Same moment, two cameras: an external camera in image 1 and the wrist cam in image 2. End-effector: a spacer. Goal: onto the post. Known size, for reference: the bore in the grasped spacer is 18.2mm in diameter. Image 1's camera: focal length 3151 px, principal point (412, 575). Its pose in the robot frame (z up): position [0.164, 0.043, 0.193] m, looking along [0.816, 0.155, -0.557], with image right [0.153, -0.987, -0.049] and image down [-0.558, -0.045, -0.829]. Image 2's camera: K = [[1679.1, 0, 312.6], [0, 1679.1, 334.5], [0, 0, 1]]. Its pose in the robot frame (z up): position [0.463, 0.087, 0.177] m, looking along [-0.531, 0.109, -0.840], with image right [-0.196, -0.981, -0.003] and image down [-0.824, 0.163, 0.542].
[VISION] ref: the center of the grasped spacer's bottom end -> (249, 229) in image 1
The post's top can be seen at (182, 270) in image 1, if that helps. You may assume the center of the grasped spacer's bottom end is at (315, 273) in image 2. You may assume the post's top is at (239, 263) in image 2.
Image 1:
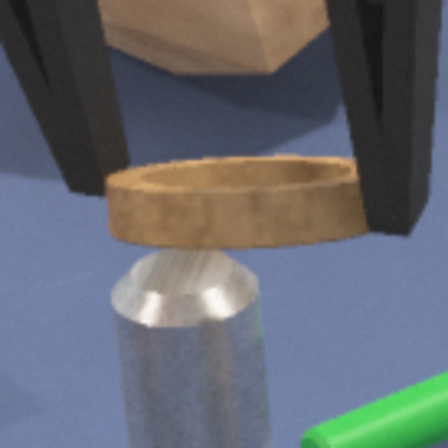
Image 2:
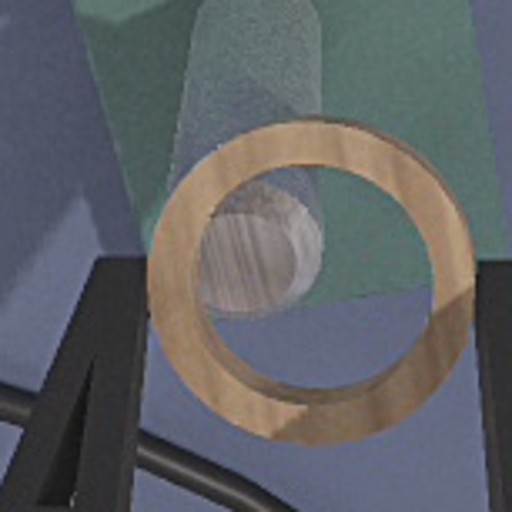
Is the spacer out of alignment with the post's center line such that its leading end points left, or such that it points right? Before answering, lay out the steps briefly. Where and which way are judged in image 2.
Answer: Leading end at (315, 273)
10 mm back along its center line: (301, 303)
If it were straight, that would be at (315, 345)
The difference has a component of 16.4 px left
At about 14.18 px/mm, that's 16.4 / 14.18 = 1.2 mm
Its back end leans asin(1.2 / 10) = 7° that way, so its leading end points right
So: Right
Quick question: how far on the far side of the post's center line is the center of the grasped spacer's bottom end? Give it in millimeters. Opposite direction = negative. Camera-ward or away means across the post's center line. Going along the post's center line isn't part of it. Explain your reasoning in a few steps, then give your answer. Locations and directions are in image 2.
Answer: Image 2: leading end at (315, 273), post at (239, 263)
Image 1: leading end at (249, 229), post at (182, 270)
Let g be the gap along the axis, d the offset away from image 2's camera, and s the offset to the right in image 2
s ≈ 5.9 mm
In image 2 it looks 0.3 mm out along the axis: 0.51 g + 0.86 d - 0.04 s = 0.3
In image 1 it looks 3.0 mm out along the axis: 0.88 g - 0.41 d - 0.23 s = 3.0
Solving: g = 4.1 mm, d = -1.8 mm
So: -1.8
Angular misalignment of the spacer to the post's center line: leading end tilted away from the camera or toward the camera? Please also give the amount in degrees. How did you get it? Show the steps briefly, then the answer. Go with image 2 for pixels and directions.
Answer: Leading end at (315, 273)
10 mm back along its center line: (301, 303)
If it were straight, that would be at (315, 345)
The difference has a component of 37.4 px toward the camera
At about 11.97 px/mm, that's 37.4 / 11.97 = 3.1 mm
Its back end leans asin(3.1 / 10) = 18° that way, so its leading end points away from the camera
So: 18 deg away
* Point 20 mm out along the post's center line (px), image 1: (161, 59)
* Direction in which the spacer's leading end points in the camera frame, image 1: [0.03, 0.97, 0.25]
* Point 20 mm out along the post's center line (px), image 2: (228, 411)
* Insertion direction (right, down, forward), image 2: [0.00, -0.54, 0.84]
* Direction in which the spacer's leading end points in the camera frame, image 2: [0.10, -0.24, 0.96]
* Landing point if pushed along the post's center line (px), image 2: (315, 246)
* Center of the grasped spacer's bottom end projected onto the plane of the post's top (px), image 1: (252, 270)
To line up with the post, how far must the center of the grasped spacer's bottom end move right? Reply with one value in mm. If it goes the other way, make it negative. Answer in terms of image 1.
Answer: -6.1
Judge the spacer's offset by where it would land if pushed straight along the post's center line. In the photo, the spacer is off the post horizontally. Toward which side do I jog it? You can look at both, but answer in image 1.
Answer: The left side
